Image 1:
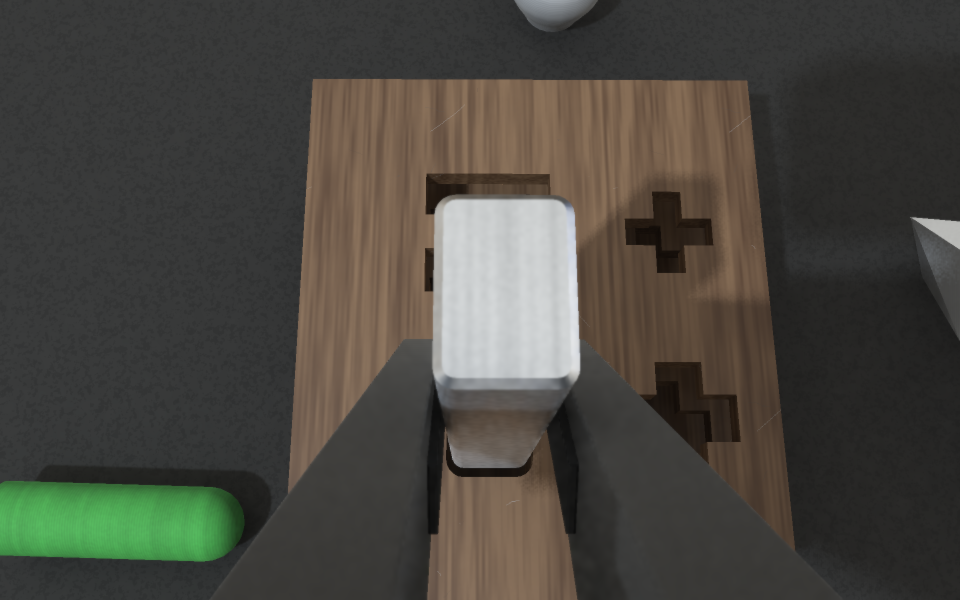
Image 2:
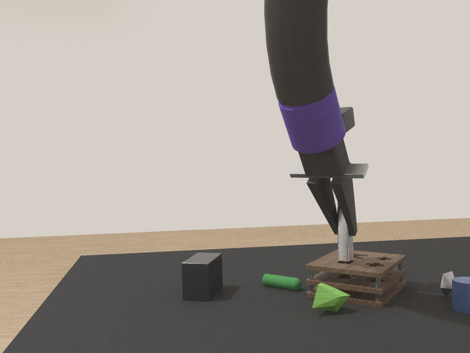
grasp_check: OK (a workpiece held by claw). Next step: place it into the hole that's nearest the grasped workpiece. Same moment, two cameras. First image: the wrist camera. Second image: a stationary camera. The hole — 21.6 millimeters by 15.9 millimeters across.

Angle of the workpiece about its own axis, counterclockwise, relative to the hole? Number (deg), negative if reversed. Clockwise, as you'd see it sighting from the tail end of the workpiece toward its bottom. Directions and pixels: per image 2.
0
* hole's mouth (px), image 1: (489, 418)
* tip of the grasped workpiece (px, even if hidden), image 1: (489, 414)
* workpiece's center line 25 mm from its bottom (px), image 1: (492, 390)
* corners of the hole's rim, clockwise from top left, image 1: (447, 361), (531, 361), (533, 477), (445, 477)
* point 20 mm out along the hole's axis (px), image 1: (491, 399)
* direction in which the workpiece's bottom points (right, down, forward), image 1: [-0.01, 0.28, 0.96]
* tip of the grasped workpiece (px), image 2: (345, 260)
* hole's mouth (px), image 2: (345, 261)
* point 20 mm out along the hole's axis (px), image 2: (345, 245)
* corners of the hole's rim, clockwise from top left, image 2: (336, 262), (342, 259), (355, 260), (348, 264)
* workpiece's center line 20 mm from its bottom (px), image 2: (345, 243)
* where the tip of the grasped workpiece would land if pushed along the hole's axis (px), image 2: (345, 261)
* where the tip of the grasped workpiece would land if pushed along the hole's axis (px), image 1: (489, 416)
